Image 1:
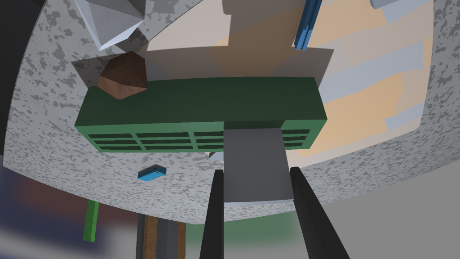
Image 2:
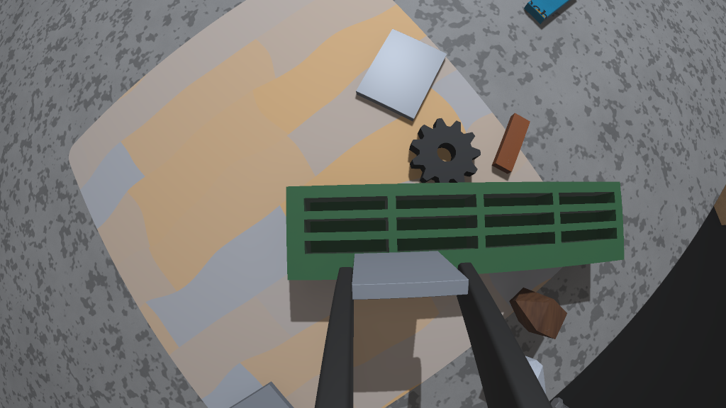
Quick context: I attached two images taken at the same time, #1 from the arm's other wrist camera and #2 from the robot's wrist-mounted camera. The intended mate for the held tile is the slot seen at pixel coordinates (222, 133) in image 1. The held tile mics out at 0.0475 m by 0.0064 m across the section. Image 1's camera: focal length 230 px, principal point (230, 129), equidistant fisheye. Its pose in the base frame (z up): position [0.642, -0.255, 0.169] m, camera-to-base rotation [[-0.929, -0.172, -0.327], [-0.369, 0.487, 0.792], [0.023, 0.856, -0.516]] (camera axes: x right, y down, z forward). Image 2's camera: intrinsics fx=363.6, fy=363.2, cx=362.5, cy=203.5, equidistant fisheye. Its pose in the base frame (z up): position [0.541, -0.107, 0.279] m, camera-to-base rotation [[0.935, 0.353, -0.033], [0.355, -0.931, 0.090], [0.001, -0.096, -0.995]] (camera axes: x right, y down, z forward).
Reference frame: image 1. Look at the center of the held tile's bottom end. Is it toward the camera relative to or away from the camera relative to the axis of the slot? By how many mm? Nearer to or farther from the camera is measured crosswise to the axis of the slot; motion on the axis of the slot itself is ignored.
toward, 6.0 mm

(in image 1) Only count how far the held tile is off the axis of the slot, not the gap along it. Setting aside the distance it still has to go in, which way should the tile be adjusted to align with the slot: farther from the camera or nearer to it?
Farther

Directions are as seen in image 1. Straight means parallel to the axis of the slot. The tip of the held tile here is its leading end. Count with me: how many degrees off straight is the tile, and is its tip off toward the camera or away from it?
9 degrees, away from the camera.
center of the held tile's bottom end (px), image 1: (252, 131)
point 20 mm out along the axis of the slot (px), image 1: (222, 154)
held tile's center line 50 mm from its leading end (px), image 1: (257, 185)
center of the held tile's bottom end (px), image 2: (396, 257)
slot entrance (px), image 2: (438, 244)
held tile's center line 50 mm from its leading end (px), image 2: (407, 281)
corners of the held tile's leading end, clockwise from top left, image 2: (354, 253), (437, 250), (437, 261), (355, 264)
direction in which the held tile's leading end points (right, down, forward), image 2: [0.00, -0.06, 1.00]
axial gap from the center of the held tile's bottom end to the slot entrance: 2.3 mm
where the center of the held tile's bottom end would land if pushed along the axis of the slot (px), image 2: (396, 257)
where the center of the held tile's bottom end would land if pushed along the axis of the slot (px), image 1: (252, 128)
